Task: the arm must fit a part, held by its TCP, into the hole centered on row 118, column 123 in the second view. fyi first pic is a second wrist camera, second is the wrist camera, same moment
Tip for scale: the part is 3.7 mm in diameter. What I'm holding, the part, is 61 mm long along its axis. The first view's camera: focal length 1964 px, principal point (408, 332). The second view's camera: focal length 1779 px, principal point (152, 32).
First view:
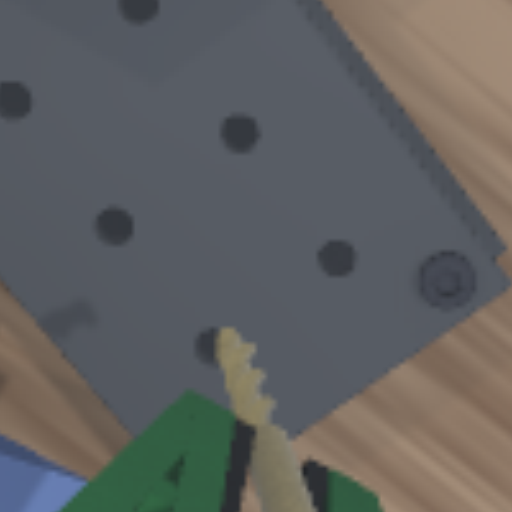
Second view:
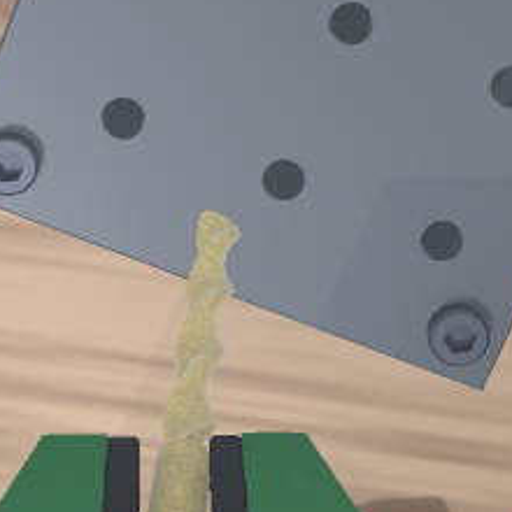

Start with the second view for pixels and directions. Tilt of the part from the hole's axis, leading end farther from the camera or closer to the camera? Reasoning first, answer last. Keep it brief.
If it were straight, the part would be seen about 19° from end-on
It's seen about 28° from end-on
Its rear end leans 28 - 19 = 9° farther from the camera, so its leading end points closer to the camera
Answer: closer
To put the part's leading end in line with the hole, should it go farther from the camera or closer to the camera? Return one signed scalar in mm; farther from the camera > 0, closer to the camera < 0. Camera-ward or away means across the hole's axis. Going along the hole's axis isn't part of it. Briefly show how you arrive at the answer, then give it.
The second view: leading end at (220, 224), hole at (123, 118)
The first view: leading end at (233, 343), hole at (337, 258)
Let g be the gap along the axis, d the offset away from the second view's camera, and s the offset to the right in the second view
s ≈ 9.1 mm
In the second view it looks 8.1 mm out along the axis: 0.27 g + 0.96 d - 0.09 s = 8.1
In the first view it looks 9.3 mm out along the axis: 0.29 g - 0.87 d - 0.4 s = 9.3
Solving: g = 39.3 mm, d = -1.8 mm
Answer: 1.8
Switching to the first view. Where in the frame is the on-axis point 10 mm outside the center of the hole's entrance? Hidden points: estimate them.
(334, 284)
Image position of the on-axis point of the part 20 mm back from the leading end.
(251, 399)
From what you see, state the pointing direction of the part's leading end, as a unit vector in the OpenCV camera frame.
[-0.17, -0.24, 0.96]
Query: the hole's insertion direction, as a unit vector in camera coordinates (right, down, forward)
[0.00, -0.32, 0.95]
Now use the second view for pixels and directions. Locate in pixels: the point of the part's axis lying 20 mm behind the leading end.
(201, 350)
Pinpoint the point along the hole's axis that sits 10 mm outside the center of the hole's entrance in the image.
(120, 144)
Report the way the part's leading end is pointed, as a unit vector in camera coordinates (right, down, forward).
[0.11, -0.37, 0.92]
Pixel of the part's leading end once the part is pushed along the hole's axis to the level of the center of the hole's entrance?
(209, 102)
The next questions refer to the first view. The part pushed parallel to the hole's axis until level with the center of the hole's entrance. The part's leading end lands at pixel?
(262, 231)
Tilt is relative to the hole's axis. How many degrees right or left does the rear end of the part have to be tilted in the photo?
8° left.
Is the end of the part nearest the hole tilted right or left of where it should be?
left
